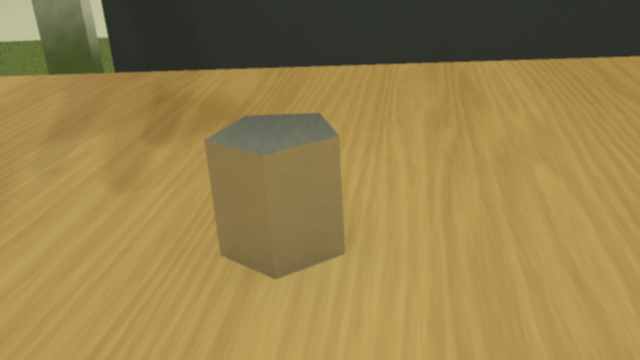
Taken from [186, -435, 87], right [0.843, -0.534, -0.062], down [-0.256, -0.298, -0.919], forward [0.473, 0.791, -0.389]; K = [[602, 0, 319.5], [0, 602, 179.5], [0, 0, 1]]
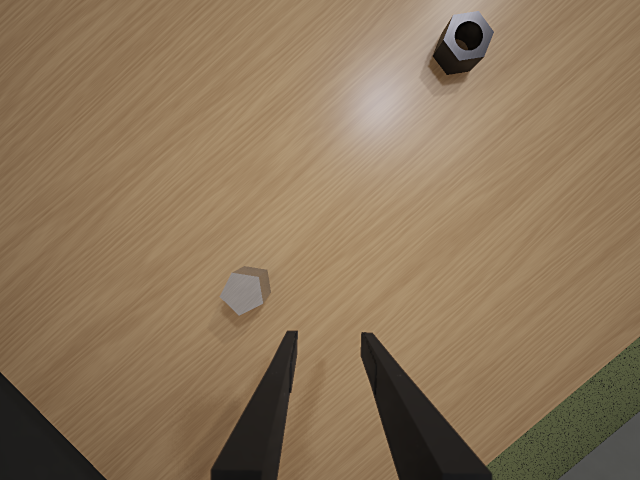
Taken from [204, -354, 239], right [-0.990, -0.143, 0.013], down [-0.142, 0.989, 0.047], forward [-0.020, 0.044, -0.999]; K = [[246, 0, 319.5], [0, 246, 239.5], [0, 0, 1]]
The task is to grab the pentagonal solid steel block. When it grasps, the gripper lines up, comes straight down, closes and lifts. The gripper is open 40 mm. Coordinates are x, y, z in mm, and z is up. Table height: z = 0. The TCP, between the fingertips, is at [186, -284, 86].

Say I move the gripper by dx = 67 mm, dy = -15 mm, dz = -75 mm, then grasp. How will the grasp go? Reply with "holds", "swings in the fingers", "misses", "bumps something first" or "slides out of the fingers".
bumps something first
